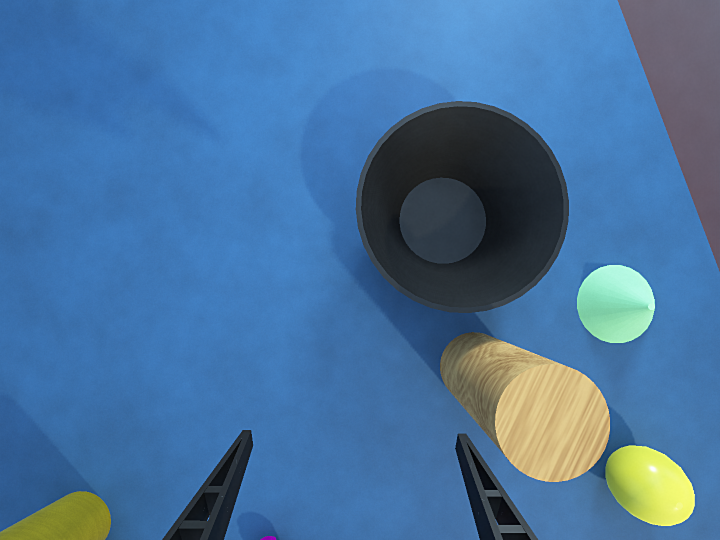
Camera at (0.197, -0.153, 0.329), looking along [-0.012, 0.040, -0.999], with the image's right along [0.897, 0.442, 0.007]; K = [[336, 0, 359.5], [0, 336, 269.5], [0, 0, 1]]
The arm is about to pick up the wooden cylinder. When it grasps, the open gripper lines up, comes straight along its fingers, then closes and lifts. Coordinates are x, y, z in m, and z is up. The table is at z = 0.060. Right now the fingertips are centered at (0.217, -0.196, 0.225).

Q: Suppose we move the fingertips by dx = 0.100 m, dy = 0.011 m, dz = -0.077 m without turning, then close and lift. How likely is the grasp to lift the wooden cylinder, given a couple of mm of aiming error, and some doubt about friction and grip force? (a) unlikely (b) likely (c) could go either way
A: c

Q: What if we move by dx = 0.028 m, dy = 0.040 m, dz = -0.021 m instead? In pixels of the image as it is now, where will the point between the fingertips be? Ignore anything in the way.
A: (471, 346)

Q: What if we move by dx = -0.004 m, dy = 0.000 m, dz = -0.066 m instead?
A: (347, 374)
